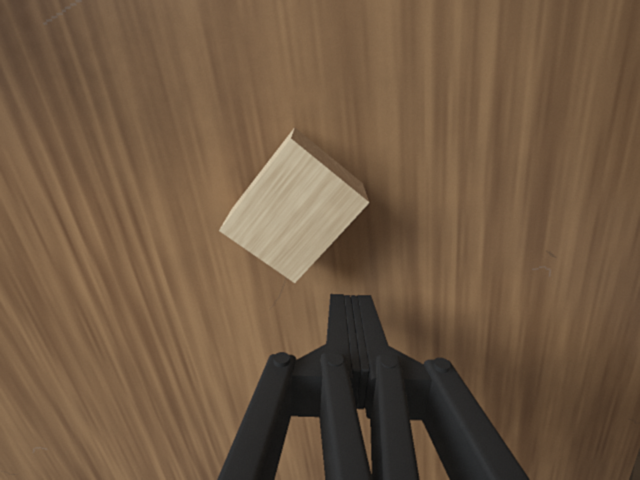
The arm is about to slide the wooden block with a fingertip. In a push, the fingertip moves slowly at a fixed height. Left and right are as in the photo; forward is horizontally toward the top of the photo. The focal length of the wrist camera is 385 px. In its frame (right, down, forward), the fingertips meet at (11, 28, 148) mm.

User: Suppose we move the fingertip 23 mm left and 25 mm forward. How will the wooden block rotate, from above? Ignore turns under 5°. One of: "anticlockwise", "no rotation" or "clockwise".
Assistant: clockwise

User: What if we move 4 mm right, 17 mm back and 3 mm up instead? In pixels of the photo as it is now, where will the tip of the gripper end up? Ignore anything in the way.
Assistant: (357, 353)
